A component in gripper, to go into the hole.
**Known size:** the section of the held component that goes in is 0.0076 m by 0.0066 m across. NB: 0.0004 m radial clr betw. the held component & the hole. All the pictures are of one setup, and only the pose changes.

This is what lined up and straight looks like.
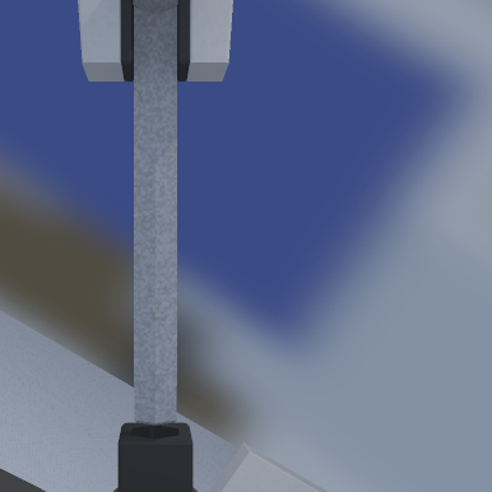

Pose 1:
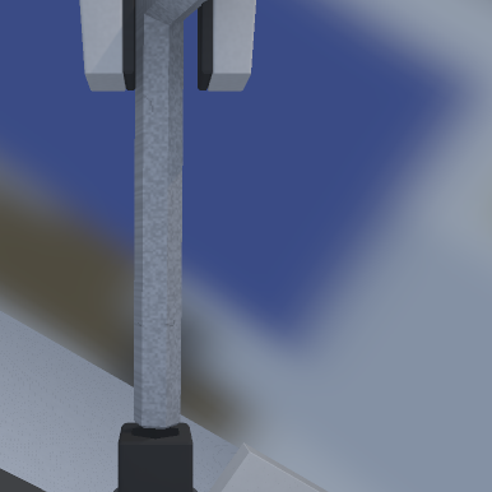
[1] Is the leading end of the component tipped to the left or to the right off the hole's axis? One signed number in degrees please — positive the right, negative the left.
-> 0
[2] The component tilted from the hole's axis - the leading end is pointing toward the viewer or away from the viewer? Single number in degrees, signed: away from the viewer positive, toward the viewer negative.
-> +1
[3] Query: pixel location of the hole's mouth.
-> (155, 431)
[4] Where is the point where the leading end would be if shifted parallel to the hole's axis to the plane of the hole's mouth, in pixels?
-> (156, 428)
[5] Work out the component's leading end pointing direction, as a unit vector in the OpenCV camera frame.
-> [-0.01, 1.00, 0.05]
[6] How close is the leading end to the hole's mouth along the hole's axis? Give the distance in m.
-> 0.001 m

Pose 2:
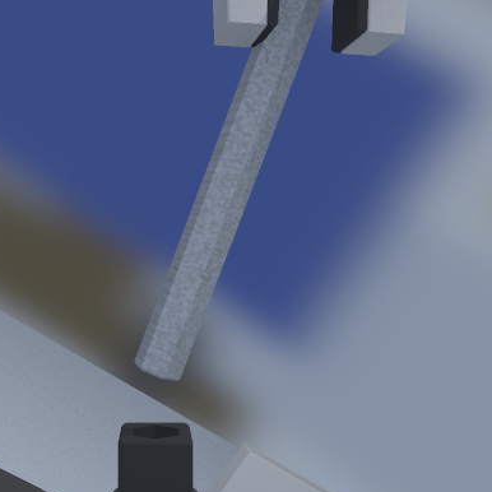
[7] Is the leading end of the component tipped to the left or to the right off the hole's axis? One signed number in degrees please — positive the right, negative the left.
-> -21
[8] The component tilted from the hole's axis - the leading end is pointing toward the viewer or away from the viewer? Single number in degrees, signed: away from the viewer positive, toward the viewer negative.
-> 0
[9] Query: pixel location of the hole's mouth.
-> (155, 431)
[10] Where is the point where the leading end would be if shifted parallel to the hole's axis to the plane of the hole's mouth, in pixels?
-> (155, 435)
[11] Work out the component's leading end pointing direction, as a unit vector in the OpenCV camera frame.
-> [-0.35, 0.94, 0.03]
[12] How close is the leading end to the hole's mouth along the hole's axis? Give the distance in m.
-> 0.010 m

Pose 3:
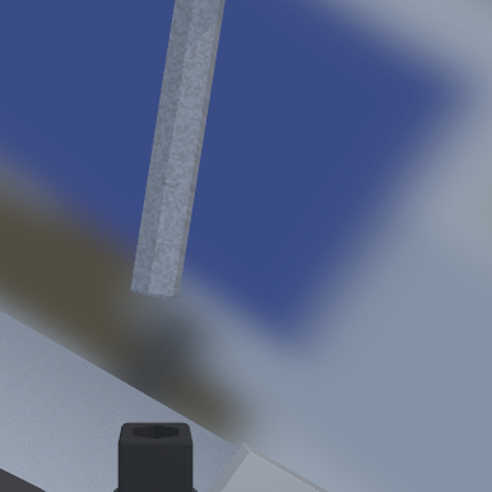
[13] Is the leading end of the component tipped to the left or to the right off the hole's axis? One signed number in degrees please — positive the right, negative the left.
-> -9
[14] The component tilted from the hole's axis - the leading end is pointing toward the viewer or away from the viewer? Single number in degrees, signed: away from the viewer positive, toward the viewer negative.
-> 0
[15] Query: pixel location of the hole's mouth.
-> (155, 431)
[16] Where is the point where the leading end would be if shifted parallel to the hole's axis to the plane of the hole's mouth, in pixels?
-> (154, 437)
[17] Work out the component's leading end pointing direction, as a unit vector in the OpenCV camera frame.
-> [-0.15, 0.99, 0.04]
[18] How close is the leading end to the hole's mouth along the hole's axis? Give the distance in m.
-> 0.022 m

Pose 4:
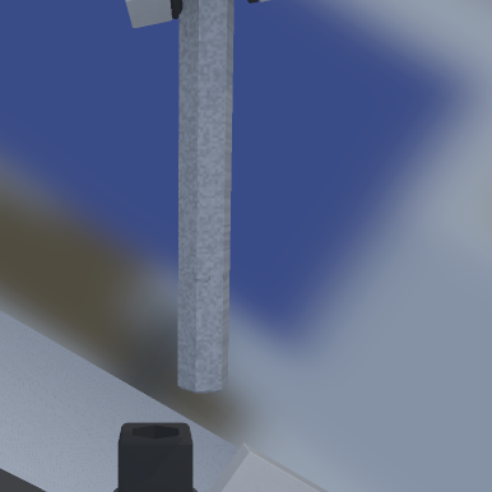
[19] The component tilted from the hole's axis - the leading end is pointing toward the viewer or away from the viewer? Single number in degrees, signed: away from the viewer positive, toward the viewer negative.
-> +6
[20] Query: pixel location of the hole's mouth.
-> (155, 431)
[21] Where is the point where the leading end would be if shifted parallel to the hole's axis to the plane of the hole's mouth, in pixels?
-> (202, 442)
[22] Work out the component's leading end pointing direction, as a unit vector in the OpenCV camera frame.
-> [0.00, 0.99, 0.14]
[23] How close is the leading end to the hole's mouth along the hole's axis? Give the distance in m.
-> 0.008 m

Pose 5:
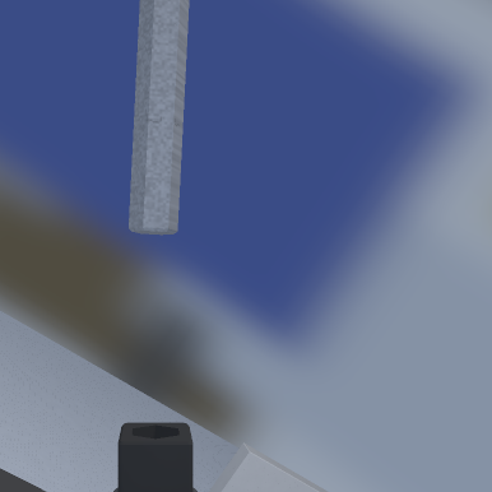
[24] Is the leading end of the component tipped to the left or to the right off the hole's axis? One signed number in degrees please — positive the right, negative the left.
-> -3
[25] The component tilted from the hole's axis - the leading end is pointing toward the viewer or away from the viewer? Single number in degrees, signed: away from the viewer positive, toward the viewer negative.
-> -2
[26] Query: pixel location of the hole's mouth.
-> (155, 431)
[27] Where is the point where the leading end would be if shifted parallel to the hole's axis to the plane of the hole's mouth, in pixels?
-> (153, 433)
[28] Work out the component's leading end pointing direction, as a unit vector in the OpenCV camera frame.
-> [-0.05, 1.00, 0.01]
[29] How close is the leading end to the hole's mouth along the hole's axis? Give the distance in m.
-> 0.031 m

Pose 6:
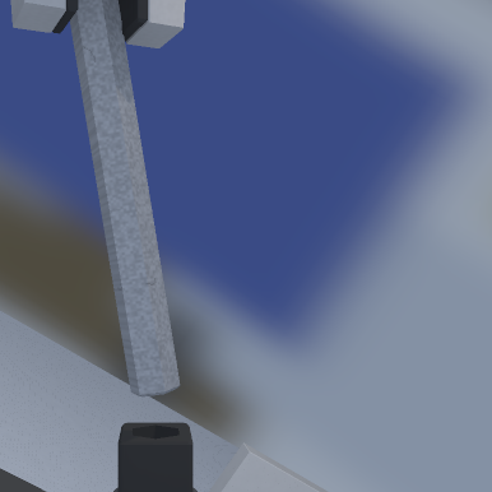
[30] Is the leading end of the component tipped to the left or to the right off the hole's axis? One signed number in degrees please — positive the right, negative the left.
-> +9
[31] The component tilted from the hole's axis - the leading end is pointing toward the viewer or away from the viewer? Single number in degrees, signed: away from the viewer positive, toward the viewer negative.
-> 0
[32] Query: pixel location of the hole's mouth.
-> (155, 431)
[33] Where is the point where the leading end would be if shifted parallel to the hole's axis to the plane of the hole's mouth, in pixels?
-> (155, 438)
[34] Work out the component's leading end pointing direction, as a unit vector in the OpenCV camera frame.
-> [0.16, 0.99, 0.04]
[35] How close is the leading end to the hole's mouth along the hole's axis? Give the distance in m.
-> 0.007 m

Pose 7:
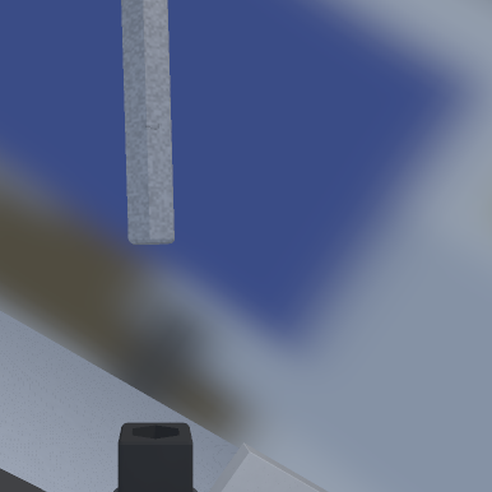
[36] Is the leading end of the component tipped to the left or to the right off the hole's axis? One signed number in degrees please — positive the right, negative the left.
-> +2
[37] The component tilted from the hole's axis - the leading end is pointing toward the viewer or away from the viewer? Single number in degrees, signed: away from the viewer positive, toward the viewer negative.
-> -1
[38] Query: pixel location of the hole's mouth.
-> (155, 431)
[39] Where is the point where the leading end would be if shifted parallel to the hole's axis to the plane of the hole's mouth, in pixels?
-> (152, 440)
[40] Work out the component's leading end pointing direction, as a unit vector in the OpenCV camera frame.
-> [0.03, 1.00, 0.02]
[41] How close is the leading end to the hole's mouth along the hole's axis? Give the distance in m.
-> 0.029 m
